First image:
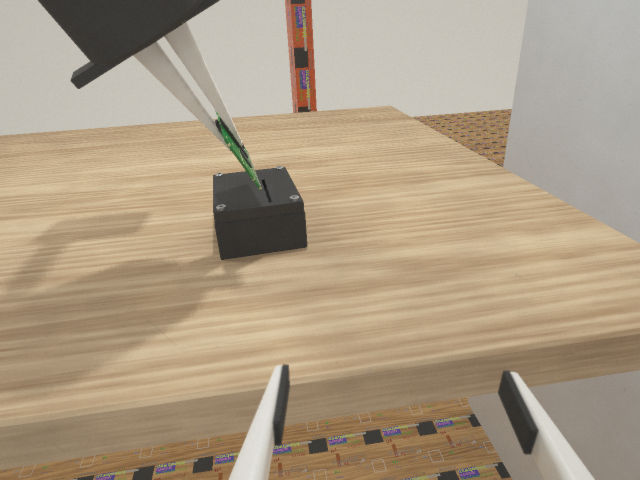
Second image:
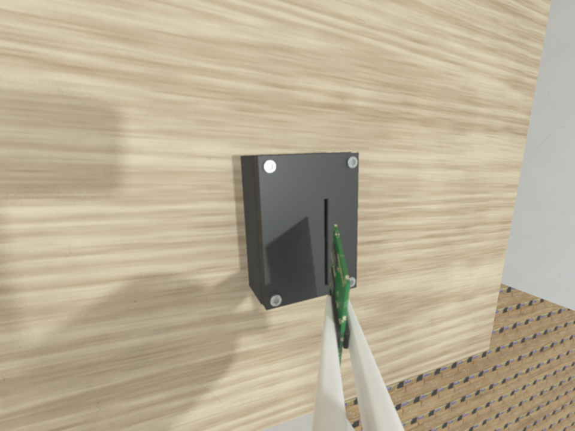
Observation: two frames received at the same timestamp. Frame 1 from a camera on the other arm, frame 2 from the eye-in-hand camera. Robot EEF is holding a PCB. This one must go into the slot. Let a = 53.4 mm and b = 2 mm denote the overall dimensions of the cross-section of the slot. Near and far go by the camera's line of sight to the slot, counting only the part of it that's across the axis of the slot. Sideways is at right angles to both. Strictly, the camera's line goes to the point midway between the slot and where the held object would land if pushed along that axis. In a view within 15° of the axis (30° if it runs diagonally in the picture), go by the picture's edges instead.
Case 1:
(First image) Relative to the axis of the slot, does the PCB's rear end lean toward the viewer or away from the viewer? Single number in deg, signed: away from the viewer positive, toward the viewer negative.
-18
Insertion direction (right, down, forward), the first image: [0.05, 0.89, 0.45]
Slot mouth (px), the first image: (266, 189)
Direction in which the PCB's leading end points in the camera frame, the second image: [0.04, -0.44, 0.89]
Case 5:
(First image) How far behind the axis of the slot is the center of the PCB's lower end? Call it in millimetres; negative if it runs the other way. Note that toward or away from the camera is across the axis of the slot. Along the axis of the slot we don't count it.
-7.2
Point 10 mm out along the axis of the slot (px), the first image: (264, 176)
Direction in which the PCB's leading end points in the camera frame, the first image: [0.40, 0.60, 0.69]
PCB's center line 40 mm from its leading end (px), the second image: (341, 329)
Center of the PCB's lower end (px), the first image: (253, 170)
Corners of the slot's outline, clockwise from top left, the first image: (261, 179), (263, 178), (271, 201), (269, 202)
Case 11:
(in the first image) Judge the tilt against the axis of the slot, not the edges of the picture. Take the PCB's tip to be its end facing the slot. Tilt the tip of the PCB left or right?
Left
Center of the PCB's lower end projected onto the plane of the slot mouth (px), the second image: (315, 256)
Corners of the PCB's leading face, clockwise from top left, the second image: (333, 225), (336, 225), (330, 304), (327, 303)
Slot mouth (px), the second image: (326, 243)
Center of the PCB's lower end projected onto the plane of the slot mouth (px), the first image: (256, 193)
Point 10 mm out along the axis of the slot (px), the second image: (335, 248)
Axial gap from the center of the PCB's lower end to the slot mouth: 18.2 mm
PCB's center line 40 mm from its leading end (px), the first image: (222, 126)
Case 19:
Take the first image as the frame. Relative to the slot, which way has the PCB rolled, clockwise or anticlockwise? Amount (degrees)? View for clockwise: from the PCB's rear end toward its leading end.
Anticlockwise, 1 degree
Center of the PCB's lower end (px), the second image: (331, 267)
